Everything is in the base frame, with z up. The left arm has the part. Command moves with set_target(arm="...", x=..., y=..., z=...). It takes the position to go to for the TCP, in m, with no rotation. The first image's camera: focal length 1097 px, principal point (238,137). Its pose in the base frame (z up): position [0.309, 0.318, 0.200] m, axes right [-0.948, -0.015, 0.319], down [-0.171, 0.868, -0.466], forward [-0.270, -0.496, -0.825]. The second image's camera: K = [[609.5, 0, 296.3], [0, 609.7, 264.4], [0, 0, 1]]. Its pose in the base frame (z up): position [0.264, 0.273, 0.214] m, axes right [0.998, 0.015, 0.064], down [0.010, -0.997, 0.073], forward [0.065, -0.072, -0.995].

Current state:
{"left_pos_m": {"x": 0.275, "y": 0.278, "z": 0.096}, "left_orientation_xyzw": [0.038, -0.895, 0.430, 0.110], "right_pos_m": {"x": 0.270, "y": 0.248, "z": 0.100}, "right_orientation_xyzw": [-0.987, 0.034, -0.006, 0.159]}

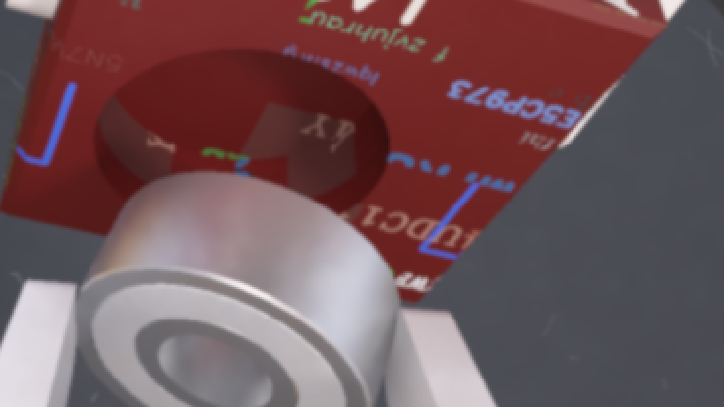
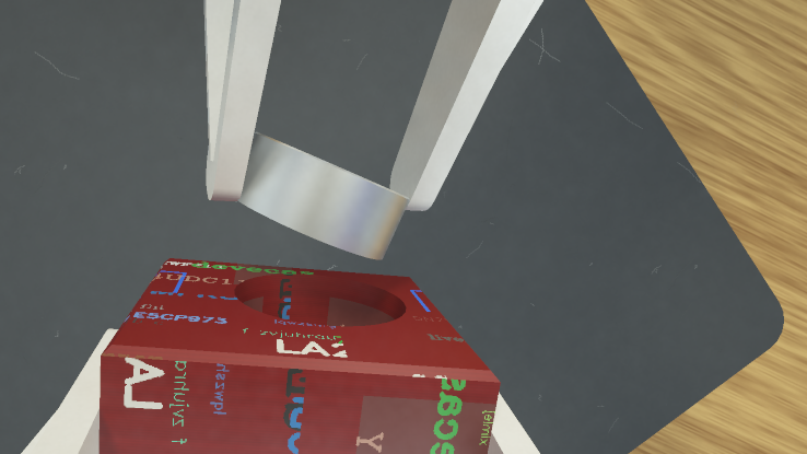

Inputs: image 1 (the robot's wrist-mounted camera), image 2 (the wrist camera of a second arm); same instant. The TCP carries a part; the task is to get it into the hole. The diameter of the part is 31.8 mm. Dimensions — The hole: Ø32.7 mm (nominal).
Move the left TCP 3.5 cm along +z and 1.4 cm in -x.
set_target(arm="left", x=0.261, y=0.278, z=0.131)
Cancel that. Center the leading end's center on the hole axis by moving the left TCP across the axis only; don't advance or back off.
set_target(arm="left", x=0.278, y=0.277, z=0.101)
